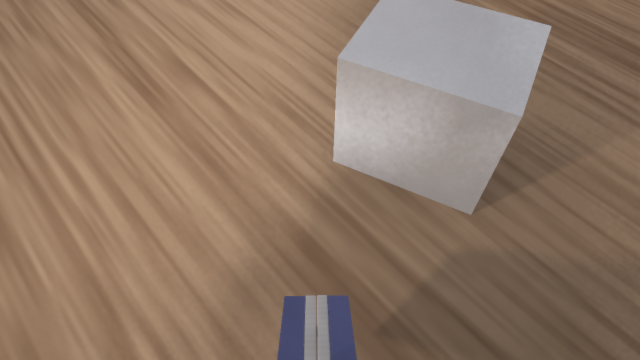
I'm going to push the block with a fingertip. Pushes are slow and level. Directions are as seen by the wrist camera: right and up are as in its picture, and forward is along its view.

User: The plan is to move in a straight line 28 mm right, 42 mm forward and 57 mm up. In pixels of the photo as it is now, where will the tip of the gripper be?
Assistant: (405, 105)

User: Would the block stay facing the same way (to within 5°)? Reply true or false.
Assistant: false

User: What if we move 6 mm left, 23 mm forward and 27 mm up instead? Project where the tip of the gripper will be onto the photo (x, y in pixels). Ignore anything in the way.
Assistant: (295, 202)

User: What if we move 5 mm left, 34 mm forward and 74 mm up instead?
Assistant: (301, 43)
